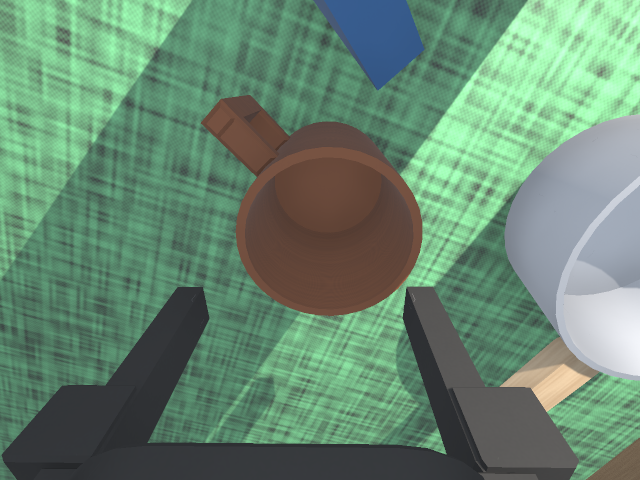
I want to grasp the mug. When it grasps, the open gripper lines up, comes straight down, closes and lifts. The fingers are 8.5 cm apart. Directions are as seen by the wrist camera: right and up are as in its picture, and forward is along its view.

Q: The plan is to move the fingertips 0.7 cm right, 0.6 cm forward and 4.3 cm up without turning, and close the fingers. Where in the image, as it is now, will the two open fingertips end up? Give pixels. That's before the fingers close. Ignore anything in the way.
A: (227, 204) and (416, 202)

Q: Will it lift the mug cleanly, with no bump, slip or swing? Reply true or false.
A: true

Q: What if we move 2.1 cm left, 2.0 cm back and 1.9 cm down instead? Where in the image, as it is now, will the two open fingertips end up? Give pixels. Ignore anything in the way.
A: (132, 363) and (361, 364)

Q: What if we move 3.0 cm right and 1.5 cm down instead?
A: (277, 335) and (474, 335)

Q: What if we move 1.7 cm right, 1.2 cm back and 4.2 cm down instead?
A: (240, 411) and (455, 412)

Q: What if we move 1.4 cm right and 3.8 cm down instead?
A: (239, 387) and (436, 388)

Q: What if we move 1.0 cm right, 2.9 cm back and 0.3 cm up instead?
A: (207, 308) and (456, 308)

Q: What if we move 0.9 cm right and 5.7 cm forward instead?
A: (254, 283) and (394, 282)

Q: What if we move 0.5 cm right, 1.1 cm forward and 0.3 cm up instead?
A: (226, 290) and (409, 289)
